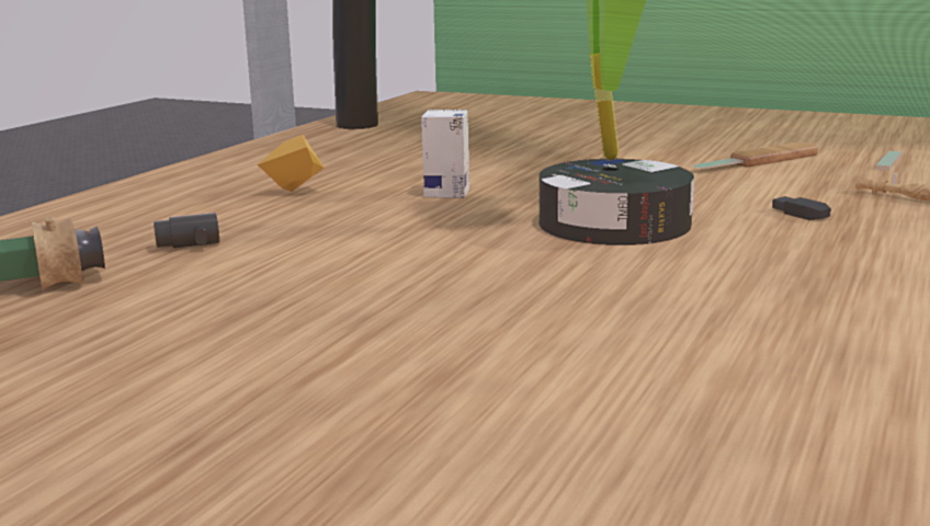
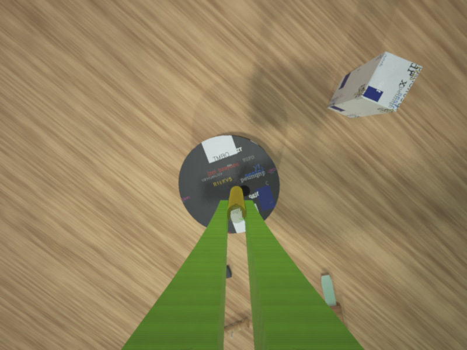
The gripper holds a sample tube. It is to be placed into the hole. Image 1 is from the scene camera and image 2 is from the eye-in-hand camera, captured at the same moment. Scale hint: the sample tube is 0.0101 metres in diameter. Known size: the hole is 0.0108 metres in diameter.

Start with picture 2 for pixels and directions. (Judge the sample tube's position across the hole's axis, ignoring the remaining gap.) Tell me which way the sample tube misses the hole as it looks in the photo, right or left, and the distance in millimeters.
Left, 6.8 millimeters
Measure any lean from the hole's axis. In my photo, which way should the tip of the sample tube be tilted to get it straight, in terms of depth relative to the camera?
Toward the camera
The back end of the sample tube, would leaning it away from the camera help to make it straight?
Yes
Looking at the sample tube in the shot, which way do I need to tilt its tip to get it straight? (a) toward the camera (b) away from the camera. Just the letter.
a
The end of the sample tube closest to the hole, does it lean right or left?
It leans left.
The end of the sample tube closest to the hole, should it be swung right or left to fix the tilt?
It should be swung right.
